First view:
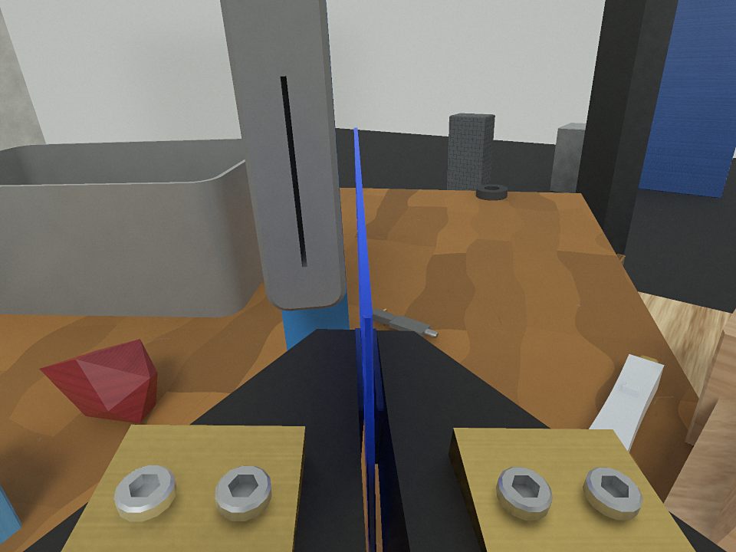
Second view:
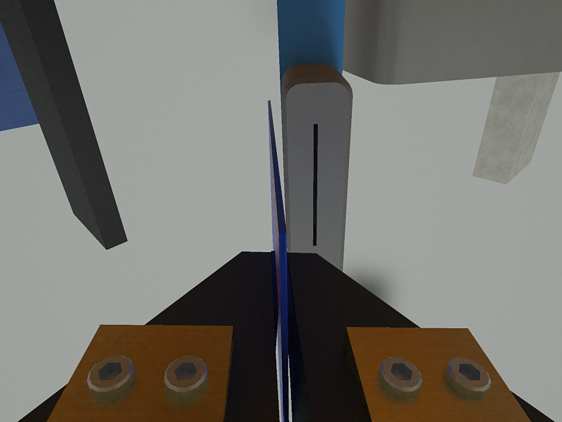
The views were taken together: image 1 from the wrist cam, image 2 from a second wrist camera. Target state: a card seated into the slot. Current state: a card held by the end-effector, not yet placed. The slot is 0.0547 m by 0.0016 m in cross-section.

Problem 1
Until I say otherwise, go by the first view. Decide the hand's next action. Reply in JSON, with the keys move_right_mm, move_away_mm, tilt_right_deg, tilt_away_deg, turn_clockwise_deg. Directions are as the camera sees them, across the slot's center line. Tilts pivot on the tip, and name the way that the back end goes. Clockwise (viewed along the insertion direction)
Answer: {"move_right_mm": -17.1, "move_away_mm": -11.2, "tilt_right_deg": 4, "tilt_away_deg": -3, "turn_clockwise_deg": -1}
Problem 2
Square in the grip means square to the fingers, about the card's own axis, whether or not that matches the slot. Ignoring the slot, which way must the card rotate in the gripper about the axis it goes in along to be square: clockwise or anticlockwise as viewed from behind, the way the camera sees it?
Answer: clockwise
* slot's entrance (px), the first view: [295, 180]
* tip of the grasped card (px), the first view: [358, 228]
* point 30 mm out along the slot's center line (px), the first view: [288, 211]
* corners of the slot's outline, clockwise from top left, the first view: [280, 79], [286, 79], [307, 264], [301, 265]
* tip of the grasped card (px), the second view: [271, 177]
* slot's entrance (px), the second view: [315, 190]
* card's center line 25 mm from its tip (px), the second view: [273, 207]
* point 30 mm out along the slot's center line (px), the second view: [321, 230]
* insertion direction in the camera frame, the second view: [0.01, -0.49, 0.87]
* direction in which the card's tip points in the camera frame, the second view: [-0.05, -0.45, 0.89]
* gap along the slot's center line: 11.6 mm
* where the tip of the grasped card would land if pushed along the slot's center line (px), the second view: [272, 164]
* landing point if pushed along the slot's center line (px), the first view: [355, 215]
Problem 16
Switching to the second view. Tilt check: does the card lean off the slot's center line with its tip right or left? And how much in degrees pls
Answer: 4° left
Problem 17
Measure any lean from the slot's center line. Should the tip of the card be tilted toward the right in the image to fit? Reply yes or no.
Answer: yes
